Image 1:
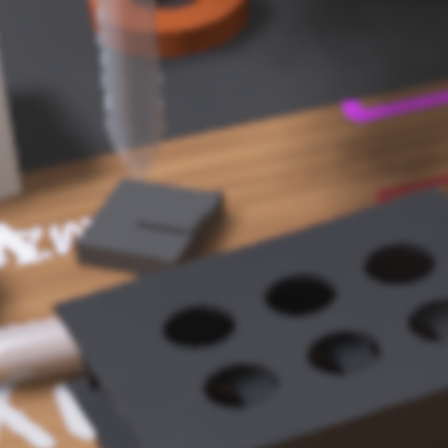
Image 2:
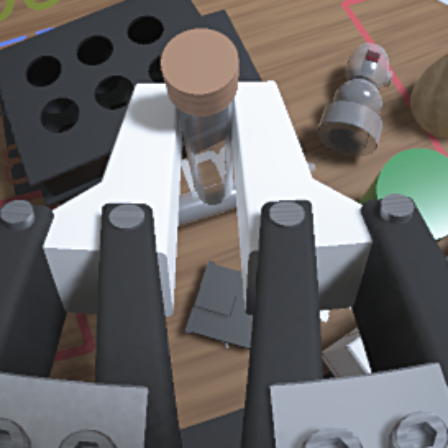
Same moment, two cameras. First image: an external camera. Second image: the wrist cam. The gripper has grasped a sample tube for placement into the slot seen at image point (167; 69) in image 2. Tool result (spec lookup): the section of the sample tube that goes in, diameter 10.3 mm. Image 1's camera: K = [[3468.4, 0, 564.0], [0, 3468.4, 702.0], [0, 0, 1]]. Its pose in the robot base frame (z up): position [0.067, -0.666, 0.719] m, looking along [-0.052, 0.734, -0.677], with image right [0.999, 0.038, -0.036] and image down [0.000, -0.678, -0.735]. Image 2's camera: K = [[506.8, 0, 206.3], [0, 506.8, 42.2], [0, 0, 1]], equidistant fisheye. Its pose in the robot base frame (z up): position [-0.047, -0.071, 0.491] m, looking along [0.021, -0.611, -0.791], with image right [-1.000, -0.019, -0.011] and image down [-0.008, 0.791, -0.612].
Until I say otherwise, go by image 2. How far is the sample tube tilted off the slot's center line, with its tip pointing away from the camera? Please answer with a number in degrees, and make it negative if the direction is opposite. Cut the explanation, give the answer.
3

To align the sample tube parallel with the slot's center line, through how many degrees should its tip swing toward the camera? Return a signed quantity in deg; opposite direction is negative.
3

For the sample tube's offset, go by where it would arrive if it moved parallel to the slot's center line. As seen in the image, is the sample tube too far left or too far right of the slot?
Too far right

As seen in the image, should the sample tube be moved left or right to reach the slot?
Left

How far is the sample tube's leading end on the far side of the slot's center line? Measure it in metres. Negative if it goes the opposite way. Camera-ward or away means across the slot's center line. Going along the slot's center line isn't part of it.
-0.0471

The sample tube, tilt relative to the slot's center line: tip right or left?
Right
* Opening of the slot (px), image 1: [199, 326]
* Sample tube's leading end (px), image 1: [140, 175]
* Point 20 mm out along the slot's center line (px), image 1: [187, 234]
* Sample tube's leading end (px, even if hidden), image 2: [214, 196]
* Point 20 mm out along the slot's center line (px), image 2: [163, 32]
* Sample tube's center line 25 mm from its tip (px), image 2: [211, 167]
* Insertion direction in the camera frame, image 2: [0.01, 0.61, 0.79]
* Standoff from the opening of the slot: 0.0016 m
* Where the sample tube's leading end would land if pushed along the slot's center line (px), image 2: [214, 198]
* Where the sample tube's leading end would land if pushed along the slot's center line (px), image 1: [141, 182]
